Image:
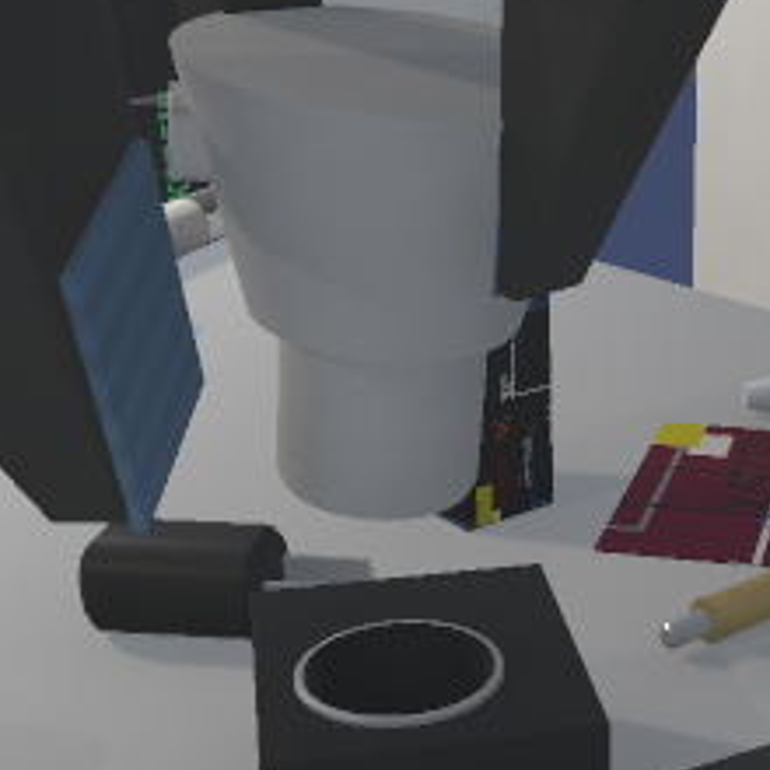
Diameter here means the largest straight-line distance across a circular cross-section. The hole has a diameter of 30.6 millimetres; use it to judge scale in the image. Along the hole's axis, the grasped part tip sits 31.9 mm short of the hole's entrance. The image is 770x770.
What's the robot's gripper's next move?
Swing the grasped part's top 6° left and 6° away from the camera, pivoting on its leading end. Shift the grasped part 1.3 mm right and 3.2 mm towards the camera. Then push it straight in.
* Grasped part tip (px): (378, 474)
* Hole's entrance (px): (399, 667)
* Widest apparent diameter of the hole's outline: 194 px
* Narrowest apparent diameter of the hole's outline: 92 px
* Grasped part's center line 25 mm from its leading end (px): (385, 321)
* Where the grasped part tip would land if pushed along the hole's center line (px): (390, 658)
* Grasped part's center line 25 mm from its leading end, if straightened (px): (367, 315)
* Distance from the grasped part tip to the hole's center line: 3.5 mm
